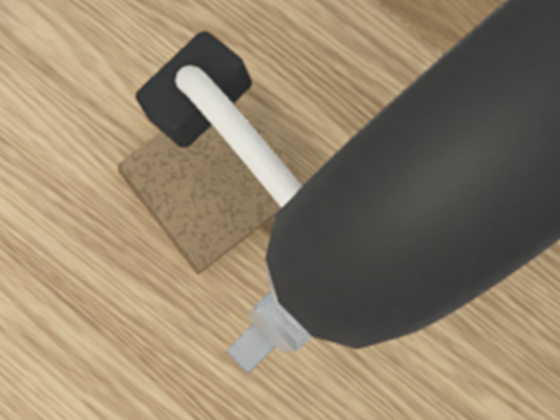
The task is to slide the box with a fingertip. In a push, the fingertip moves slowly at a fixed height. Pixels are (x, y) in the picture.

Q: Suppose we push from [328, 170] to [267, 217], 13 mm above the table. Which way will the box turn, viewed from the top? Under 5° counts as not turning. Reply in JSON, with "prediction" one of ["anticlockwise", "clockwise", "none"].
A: {"prediction": "clockwise"}
